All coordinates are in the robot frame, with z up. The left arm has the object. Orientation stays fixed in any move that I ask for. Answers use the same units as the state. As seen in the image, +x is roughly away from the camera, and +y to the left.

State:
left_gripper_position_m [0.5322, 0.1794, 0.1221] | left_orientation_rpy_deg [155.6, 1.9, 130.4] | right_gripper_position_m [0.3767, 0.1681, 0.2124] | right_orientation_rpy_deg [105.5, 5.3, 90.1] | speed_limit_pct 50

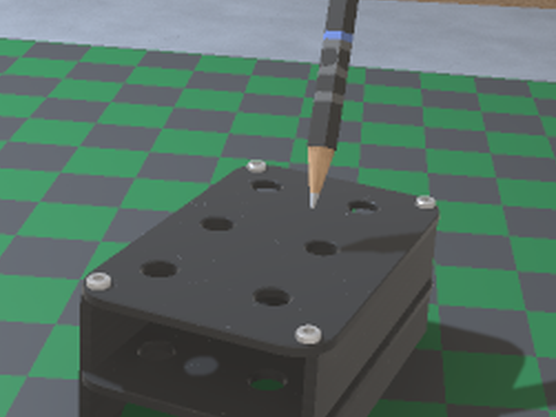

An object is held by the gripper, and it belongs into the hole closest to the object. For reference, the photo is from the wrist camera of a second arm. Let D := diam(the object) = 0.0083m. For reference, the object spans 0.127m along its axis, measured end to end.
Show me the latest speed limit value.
50%
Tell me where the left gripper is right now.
[0.5322, 0.1794, 0.1221]
